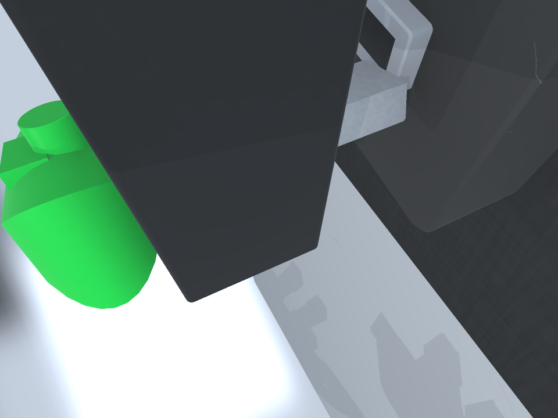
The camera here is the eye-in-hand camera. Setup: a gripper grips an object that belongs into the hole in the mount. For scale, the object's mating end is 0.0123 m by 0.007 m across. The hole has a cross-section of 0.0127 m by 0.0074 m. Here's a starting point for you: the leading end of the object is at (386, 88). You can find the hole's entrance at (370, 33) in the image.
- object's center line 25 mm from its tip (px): (257, 135)
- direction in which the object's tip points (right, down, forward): [0.90, -0.37, 0.21]
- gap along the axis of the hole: 0.2 mm
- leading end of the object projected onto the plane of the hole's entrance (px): (387, 88)

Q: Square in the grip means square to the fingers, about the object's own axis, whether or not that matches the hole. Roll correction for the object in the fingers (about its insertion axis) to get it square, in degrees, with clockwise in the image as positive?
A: 22°

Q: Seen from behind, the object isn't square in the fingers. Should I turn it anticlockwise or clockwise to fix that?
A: clockwise

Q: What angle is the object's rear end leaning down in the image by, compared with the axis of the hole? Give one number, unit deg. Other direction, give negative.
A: 0

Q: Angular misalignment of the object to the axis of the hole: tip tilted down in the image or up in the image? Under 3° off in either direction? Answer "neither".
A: neither

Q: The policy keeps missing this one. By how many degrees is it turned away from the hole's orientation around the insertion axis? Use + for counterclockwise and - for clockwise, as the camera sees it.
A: 22°

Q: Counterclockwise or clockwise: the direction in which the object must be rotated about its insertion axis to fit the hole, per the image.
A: clockwise
